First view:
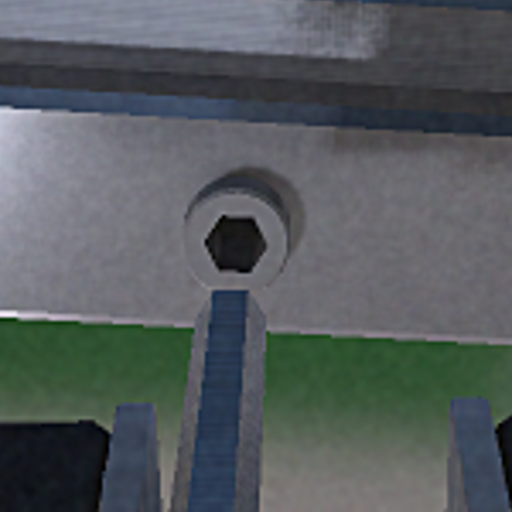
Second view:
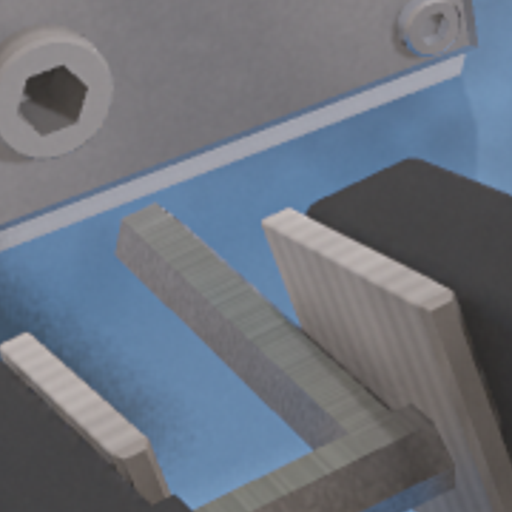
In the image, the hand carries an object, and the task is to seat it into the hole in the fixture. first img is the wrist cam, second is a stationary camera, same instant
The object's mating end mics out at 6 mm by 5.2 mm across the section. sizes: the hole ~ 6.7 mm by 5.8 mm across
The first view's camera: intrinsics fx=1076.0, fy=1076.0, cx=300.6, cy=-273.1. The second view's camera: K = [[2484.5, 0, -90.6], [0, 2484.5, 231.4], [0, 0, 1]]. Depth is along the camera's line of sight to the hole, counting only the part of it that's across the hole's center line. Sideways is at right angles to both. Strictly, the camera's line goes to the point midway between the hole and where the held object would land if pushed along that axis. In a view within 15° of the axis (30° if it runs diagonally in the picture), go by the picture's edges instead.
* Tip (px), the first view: x=231, y=315
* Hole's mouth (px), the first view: x=235, y=244
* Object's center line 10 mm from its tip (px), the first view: x=223, y=402
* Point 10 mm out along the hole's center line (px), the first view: x=231, y=296
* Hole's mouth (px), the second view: x=52, y=100
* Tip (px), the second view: x=146, y=237
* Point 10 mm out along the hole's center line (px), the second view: x=95, y=147
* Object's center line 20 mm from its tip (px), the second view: x=248, y=332
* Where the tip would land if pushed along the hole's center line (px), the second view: x=59, y=138
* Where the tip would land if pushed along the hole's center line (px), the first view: x=240, y=209

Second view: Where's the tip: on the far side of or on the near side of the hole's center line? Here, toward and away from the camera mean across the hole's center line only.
Far side

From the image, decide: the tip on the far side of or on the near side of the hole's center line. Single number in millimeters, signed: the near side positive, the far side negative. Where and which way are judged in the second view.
-3.2

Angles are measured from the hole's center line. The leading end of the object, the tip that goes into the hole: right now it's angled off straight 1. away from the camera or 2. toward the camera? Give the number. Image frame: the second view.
1

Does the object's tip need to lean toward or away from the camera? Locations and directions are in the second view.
It needs to lean toward the camera.

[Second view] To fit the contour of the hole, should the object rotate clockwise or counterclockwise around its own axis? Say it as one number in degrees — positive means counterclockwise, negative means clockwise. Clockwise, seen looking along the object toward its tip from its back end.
-4

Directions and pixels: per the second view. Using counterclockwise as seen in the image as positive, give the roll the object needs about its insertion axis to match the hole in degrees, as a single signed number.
-4
